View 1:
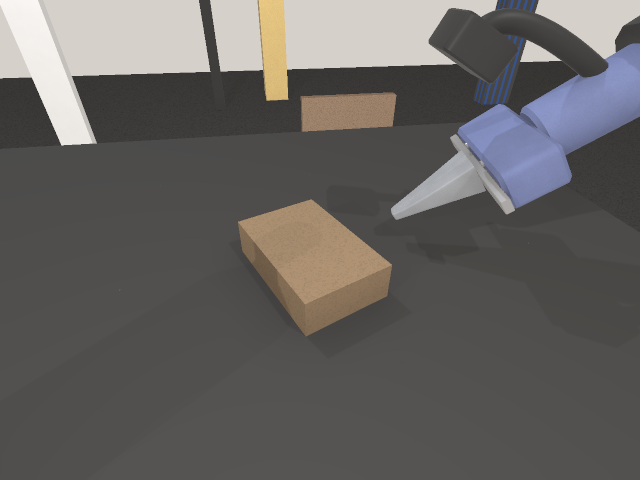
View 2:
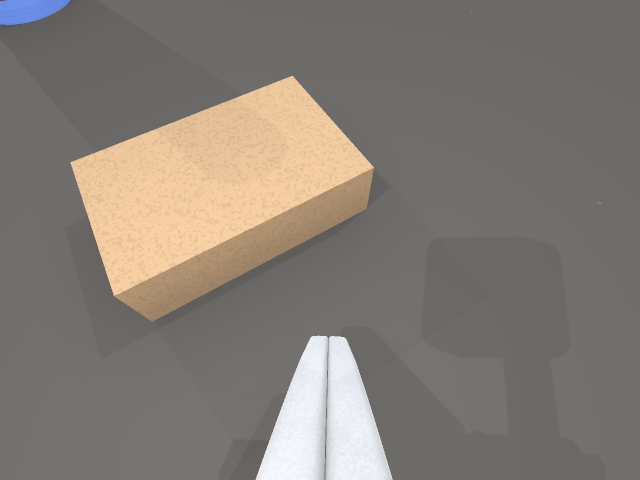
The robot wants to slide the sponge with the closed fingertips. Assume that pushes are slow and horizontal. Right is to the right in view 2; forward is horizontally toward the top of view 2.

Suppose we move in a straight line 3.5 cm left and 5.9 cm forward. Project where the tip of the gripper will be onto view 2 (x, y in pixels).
(239, 193)

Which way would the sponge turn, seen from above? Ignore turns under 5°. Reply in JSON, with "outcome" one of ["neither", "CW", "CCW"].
{"outcome": "neither"}
